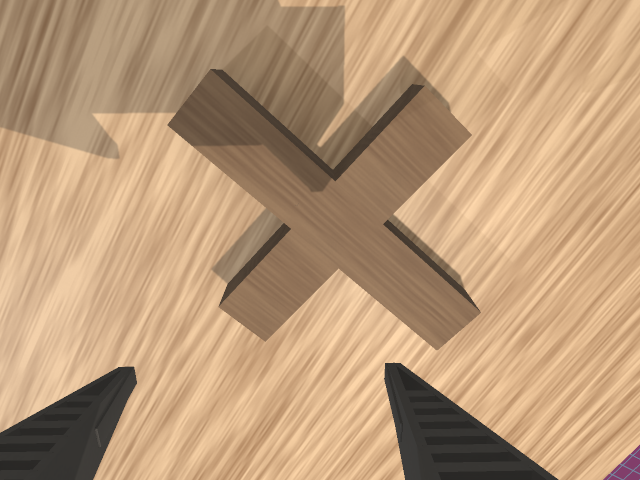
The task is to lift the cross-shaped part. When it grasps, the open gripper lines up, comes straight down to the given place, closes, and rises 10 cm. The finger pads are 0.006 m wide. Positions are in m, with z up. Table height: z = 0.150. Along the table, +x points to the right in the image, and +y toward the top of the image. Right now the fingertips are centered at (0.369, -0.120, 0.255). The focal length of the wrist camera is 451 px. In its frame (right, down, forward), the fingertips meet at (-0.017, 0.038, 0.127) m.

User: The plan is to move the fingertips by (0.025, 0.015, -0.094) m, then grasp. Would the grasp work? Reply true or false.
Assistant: true
